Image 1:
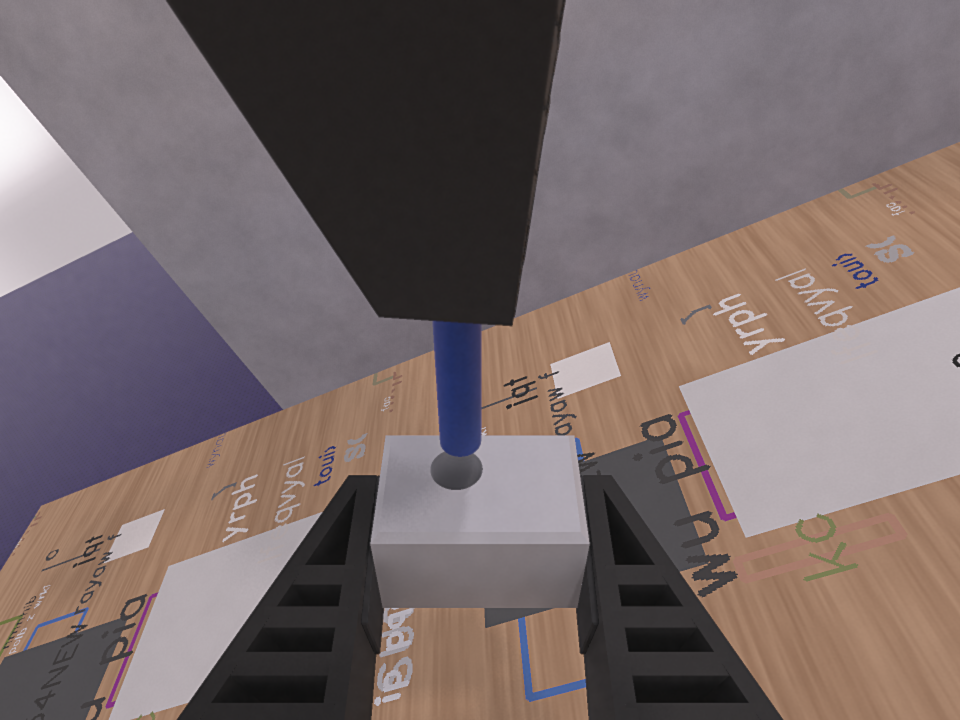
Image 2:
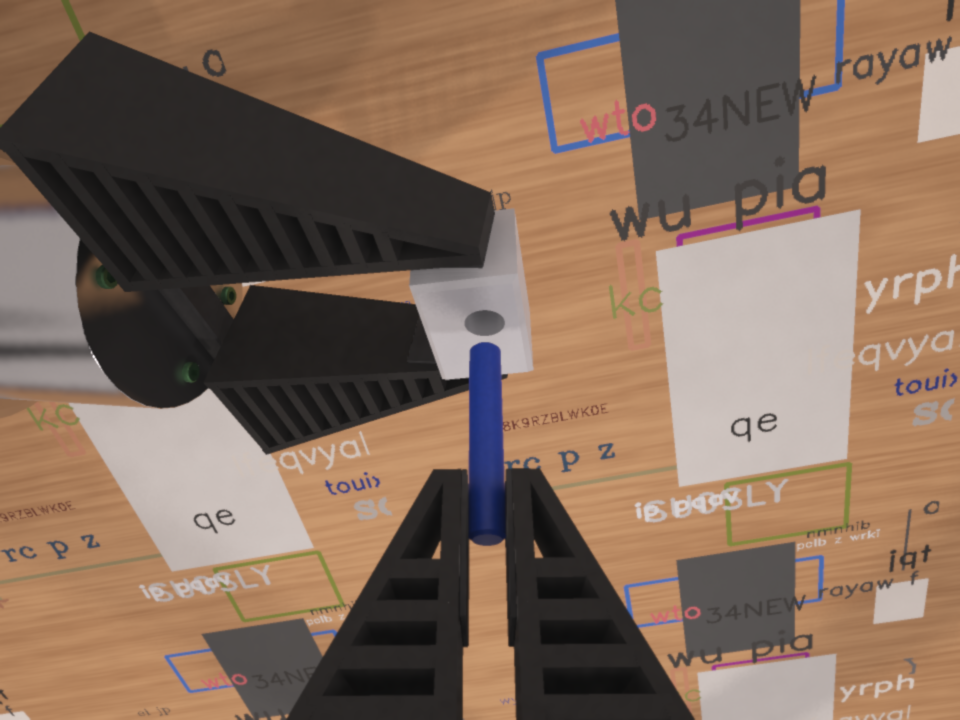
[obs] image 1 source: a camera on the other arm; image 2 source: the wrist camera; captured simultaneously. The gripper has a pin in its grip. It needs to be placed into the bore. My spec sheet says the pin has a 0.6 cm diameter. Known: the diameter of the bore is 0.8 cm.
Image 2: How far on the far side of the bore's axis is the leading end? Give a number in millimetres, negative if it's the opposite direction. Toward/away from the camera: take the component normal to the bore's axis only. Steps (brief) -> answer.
Image 2: leading end at [485, 349], bore at [484, 323]
Image 1: leading end at [460, 443], bore at [456, 468]
Let g be the gap along the axis, d the offset away from image 2's camera, and s the offset to the right in image 2
s ≈ 0.0 mm
In image 2 it looks 5.0 mm out along the axis: 0.77 g + 0.64 d = 5.0
In image 1 it looks 0.7 mm across the axis (right is positive): 0.98 d + 0.2 s = 0.7
Solving: g = 5.9 mm, d = 0.7 mm
=> 0.7
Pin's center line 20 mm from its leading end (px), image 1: [457, 338]
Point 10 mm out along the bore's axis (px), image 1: [454, 423]
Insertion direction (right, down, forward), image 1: [0.00, 0.75, 0.66]
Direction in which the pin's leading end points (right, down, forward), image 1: [0.00, 0.75, 0.66]
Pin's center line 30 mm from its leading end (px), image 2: [486, 493]
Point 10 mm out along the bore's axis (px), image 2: [485, 364]
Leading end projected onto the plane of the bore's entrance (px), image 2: [484, 325]
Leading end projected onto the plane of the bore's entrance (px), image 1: [461, 469]
